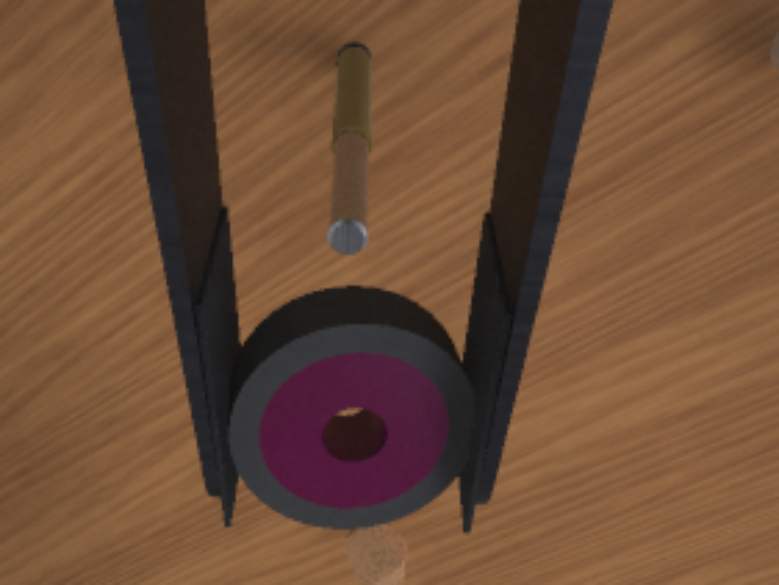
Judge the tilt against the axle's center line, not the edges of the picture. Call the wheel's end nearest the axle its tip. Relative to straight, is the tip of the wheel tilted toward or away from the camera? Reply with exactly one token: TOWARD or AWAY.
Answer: AWAY
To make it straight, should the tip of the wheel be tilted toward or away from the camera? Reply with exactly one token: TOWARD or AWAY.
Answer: TOWARD
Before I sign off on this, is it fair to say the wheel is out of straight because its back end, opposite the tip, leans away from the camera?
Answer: No
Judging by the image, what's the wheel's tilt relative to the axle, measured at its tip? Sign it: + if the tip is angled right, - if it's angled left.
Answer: -6.8°
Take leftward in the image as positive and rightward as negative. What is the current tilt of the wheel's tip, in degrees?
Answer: 6.8°
